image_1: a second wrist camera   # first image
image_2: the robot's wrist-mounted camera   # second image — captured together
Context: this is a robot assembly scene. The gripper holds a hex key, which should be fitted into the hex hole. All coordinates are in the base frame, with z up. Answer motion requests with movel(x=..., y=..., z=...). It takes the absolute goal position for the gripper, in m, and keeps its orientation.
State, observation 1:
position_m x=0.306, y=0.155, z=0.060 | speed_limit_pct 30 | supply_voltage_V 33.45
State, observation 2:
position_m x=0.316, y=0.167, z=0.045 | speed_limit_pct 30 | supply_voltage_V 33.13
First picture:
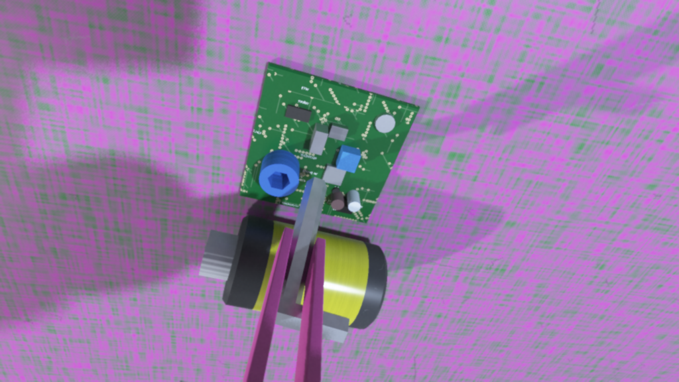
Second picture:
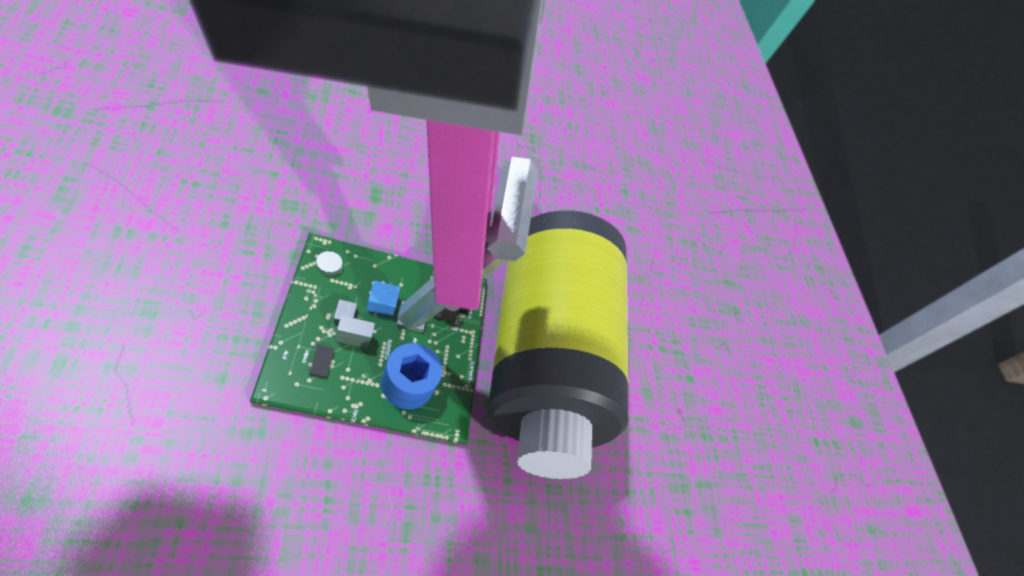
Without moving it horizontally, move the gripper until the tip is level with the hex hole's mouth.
movel(x=0.316, y=0.167, z=0.042)
